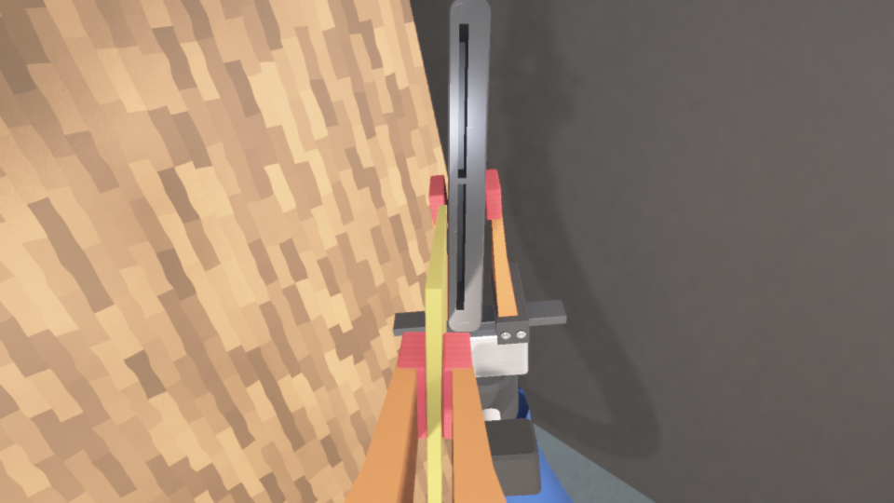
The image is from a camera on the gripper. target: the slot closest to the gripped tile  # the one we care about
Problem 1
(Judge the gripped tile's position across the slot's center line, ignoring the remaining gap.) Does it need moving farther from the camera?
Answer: No.
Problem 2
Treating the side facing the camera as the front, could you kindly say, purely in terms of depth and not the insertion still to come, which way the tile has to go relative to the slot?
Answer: Toward the front
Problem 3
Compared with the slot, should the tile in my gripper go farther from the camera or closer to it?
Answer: It should go closer to the camera.
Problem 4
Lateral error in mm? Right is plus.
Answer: -8.5 mm
